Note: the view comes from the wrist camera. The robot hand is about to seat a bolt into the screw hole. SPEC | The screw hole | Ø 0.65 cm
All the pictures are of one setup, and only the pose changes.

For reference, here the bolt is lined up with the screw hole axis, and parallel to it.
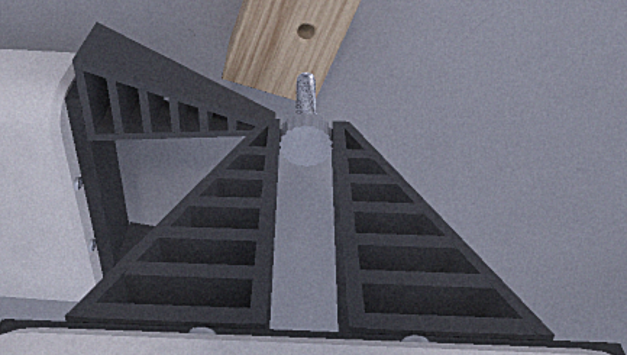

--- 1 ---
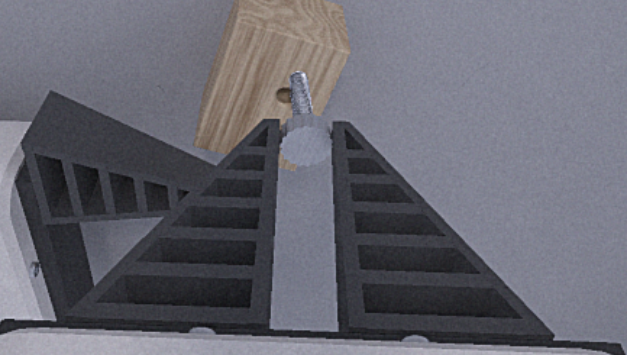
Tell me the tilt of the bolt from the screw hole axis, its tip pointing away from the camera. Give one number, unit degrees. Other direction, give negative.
-0.6
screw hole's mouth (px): [285, 97]
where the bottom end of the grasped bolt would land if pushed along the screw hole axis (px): [298, 77]

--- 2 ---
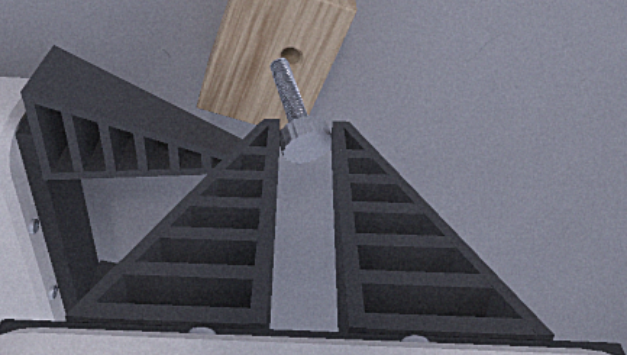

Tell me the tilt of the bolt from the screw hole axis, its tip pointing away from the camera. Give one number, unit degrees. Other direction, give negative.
-14.4
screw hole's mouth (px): [290, 57]
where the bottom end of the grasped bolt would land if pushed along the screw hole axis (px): [279, 55]

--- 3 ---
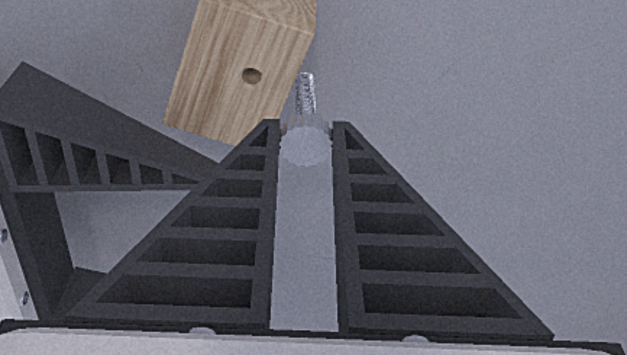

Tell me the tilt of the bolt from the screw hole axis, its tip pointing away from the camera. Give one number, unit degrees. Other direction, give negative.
0.3
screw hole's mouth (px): [251, 78]
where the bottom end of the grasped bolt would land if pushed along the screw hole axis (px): [305, 75]

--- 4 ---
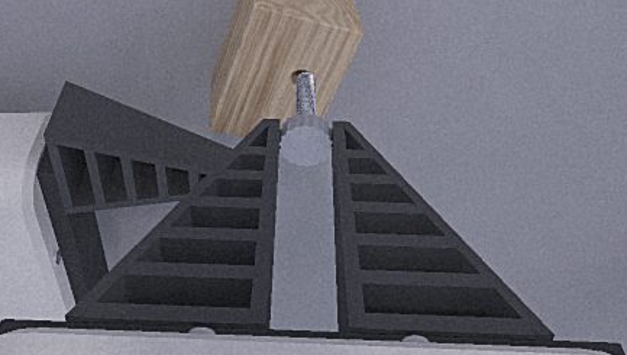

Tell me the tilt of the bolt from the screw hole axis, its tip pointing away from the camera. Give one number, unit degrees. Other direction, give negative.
3.6
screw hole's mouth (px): [300, 79]
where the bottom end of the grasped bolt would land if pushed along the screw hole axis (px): [304, 68]

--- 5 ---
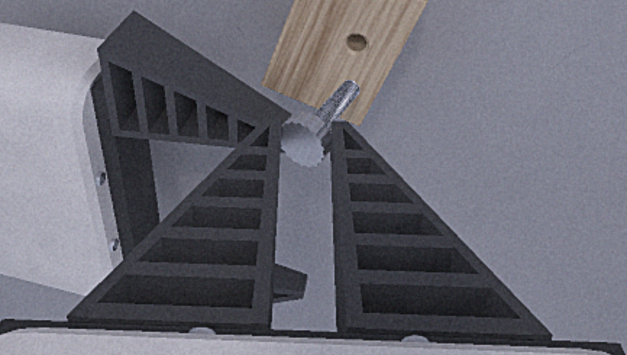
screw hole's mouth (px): [356, 44]
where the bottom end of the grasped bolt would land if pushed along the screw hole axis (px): [354, 72]

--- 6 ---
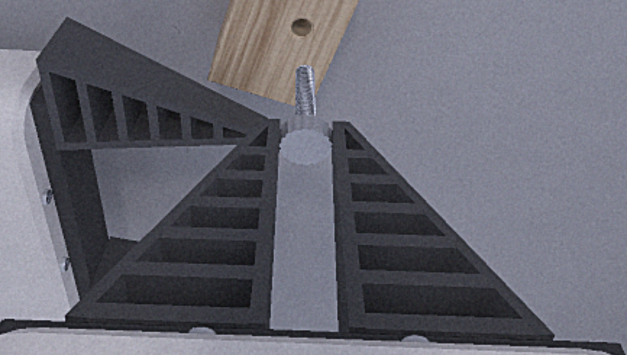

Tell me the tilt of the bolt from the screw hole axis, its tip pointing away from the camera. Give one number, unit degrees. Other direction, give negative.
-6.7
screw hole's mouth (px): [301, 29]
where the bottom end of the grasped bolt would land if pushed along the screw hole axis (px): [305, 54]

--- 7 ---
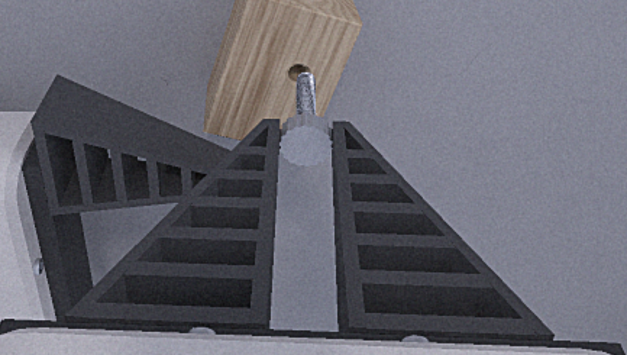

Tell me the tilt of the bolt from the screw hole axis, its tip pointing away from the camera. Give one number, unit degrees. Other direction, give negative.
-3.1
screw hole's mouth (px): [298, 75]
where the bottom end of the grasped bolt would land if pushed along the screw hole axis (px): [305, 75]
